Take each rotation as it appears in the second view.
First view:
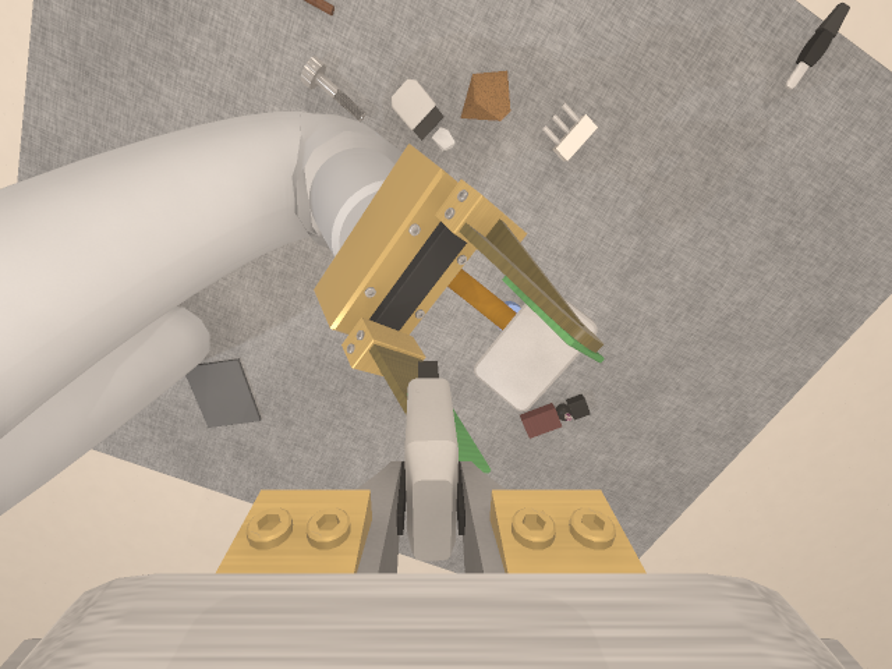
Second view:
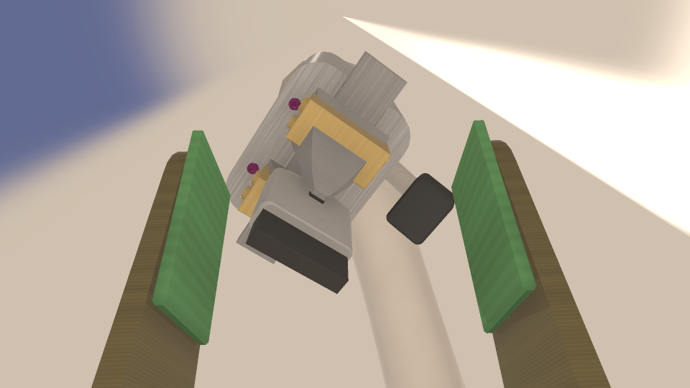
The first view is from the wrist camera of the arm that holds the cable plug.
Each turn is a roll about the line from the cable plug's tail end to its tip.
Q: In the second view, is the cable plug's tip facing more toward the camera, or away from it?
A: Toward
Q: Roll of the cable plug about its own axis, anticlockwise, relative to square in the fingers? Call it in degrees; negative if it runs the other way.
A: 0.0
